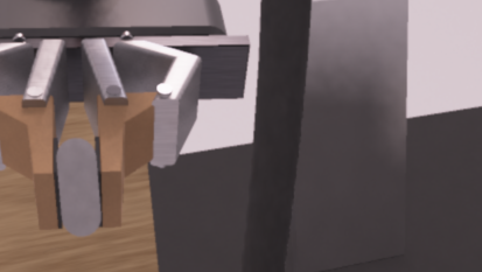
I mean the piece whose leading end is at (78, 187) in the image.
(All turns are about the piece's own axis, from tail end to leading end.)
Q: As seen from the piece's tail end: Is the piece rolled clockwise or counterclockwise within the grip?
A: clockwise
